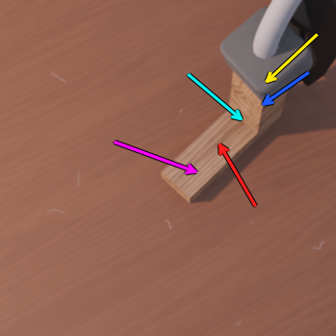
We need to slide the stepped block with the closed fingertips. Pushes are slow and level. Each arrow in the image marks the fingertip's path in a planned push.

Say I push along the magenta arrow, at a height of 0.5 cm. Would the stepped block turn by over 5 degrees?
Yes.

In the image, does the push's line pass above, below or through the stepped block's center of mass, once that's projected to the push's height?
Below it

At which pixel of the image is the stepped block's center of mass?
[244, 110]

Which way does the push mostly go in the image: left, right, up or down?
right
